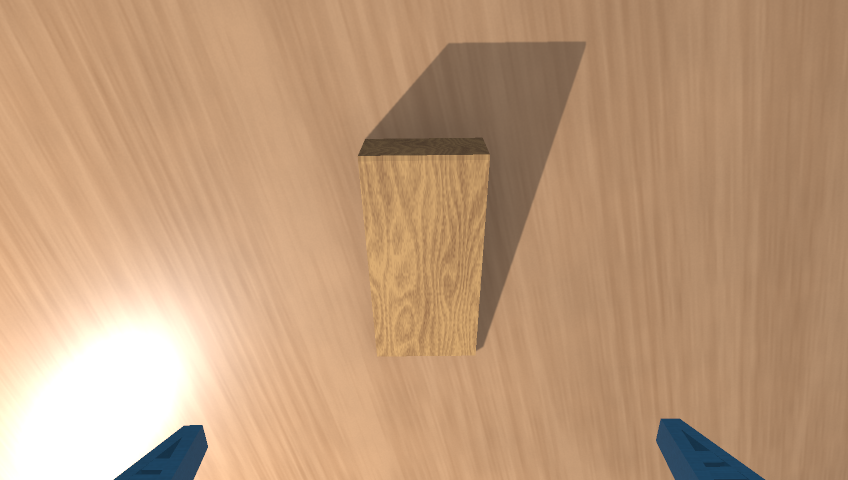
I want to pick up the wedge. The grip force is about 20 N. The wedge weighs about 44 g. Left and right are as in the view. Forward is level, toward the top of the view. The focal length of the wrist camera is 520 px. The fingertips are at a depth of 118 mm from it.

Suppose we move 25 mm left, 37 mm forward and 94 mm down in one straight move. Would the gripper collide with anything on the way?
No

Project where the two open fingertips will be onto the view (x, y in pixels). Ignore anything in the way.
(216, 164) and (501, 159)
